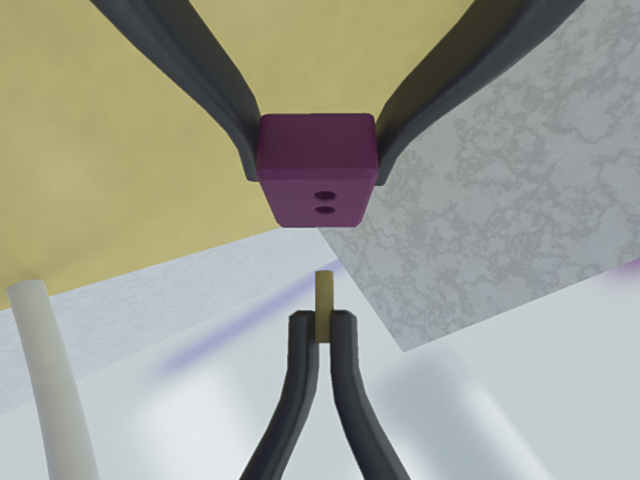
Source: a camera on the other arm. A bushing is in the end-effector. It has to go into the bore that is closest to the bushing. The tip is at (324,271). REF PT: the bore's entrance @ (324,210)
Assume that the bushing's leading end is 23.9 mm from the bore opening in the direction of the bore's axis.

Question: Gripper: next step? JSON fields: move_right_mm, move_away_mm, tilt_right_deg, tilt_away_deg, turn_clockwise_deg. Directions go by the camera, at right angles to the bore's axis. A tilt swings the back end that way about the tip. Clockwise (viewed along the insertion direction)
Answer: {"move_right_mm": 0.3, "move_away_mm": -0.1, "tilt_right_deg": 0, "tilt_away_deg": 0, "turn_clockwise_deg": 0}
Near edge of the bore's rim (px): (324,206)
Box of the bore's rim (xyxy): [315, 206, 334, 214]
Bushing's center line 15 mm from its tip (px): (324,314)
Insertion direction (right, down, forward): [0.00, -0.95, 0.30]
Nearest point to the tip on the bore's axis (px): (325,271)
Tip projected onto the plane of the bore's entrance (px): (323,210)
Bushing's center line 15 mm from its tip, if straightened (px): (324,314)
